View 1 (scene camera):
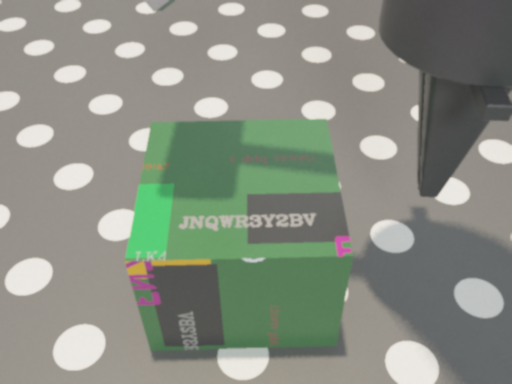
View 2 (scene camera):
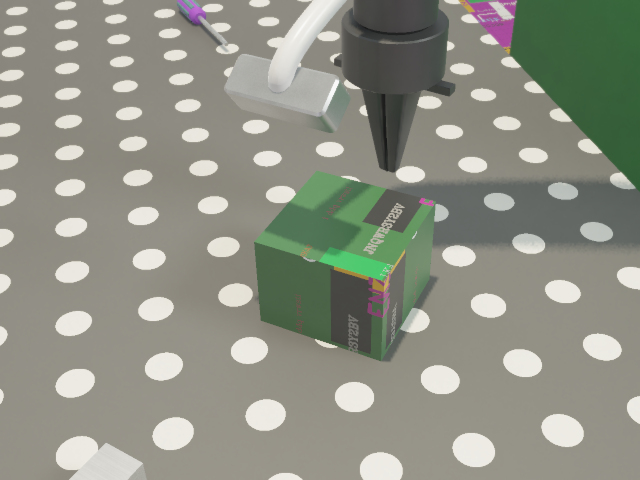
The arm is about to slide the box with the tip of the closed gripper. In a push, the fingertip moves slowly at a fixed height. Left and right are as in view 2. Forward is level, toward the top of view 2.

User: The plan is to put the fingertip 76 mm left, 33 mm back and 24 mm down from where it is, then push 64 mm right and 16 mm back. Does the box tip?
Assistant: No.
